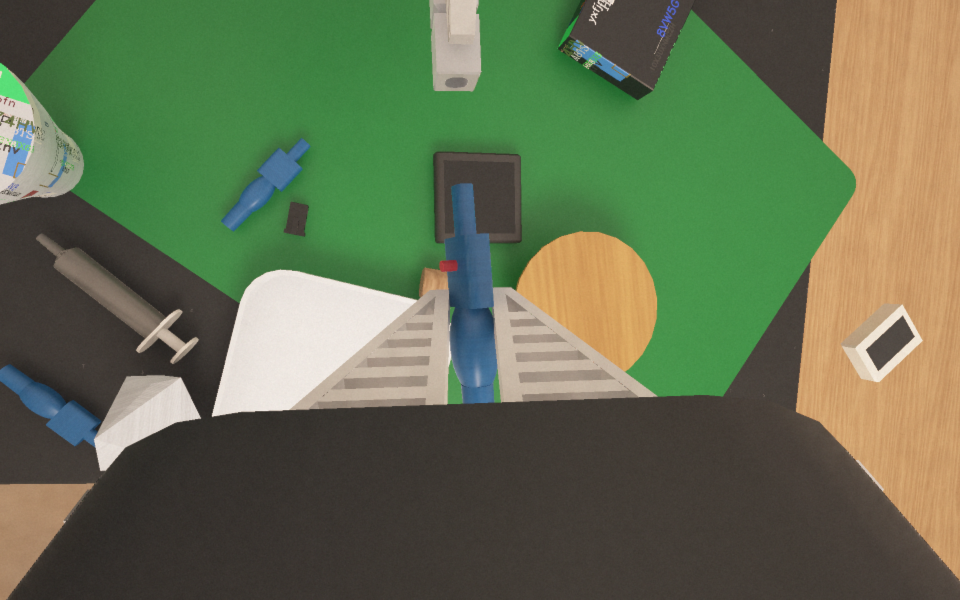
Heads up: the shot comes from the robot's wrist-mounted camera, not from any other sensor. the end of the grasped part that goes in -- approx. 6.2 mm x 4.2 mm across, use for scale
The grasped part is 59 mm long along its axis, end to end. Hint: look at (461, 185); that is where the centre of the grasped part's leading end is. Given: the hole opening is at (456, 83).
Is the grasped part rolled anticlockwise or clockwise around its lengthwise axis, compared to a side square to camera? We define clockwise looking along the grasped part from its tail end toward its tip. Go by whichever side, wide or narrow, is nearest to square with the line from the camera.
clockwise

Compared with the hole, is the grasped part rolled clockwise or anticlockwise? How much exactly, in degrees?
16° clockwise

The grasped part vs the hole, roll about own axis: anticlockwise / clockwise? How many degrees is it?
16° clockwise

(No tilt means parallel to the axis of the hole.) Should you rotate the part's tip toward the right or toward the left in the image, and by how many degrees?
Toward the right, 2°

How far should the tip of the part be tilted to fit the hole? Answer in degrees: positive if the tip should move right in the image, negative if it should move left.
+2°

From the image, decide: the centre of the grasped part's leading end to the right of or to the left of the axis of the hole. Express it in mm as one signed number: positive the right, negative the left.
0.3

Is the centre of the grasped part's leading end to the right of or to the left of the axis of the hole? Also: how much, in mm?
0.3 mm right

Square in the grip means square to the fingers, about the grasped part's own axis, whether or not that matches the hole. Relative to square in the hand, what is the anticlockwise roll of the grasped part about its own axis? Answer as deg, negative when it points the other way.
-23
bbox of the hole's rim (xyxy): [445, 77, 467, 88]
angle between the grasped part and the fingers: 64°
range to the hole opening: 13.0 cm
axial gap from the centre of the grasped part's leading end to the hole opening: 23.4 mm
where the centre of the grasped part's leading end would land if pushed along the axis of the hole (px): (457, 80)
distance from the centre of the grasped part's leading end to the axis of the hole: 1.6 mm
